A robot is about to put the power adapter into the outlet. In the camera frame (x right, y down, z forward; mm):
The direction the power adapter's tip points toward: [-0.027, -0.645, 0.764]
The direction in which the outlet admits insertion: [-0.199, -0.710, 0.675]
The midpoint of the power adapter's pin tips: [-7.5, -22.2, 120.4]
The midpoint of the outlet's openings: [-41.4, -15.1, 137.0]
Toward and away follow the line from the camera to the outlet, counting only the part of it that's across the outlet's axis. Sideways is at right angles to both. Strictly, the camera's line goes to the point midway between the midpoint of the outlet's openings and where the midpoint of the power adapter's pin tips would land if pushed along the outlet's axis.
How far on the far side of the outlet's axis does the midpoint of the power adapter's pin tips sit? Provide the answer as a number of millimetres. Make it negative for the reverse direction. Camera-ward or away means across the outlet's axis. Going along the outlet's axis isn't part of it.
-18.3
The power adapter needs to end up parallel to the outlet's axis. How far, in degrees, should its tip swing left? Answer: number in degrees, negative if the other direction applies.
10
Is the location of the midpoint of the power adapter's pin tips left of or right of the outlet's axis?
right
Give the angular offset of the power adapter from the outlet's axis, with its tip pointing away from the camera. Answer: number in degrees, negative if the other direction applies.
6
